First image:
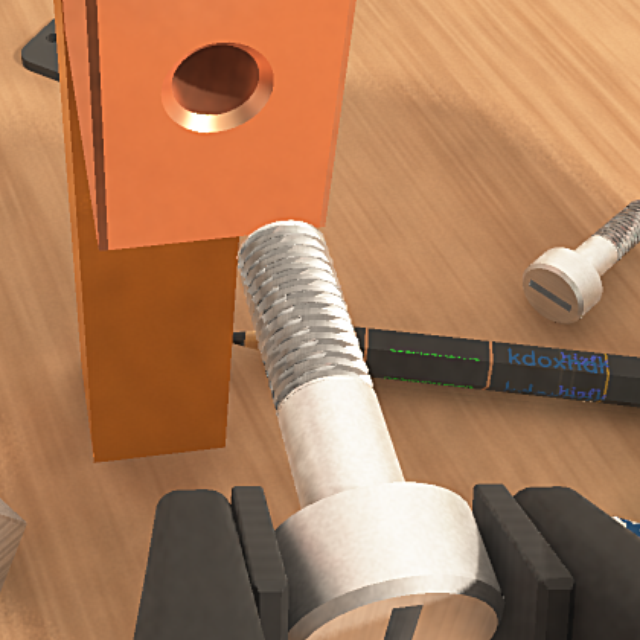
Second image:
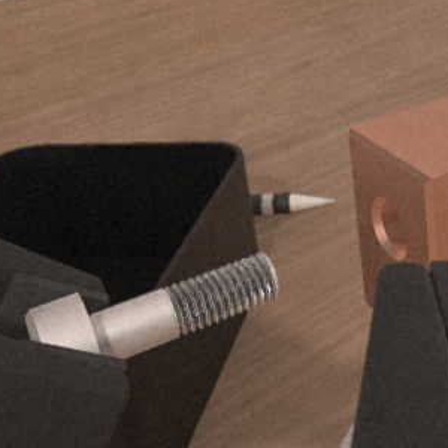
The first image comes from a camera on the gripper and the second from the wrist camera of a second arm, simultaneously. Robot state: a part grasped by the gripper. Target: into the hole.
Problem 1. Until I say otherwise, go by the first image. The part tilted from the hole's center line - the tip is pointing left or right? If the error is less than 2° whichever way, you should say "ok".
ok

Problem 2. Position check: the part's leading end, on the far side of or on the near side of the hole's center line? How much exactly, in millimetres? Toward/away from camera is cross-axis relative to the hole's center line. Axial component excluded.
0 mm

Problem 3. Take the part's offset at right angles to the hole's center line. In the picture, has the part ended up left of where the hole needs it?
No

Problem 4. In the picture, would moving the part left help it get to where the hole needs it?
Yes
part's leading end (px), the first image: [280, 250]
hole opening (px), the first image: [217, 88]
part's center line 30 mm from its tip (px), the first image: [371, 558]
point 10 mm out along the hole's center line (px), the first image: [236, 155]
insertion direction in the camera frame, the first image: [-0.13, -0.71, 0.69]
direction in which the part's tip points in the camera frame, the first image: [-0.13, -0.71, 0.69]
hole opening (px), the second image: [388, 228]
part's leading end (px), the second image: [269, 274]
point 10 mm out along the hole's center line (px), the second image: [338, 247]
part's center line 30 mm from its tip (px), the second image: [83, 346]
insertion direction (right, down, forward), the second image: [0.87, -0.25, 0.43]
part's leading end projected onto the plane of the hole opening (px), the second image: [392, 228]
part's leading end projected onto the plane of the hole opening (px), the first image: [230, 82]
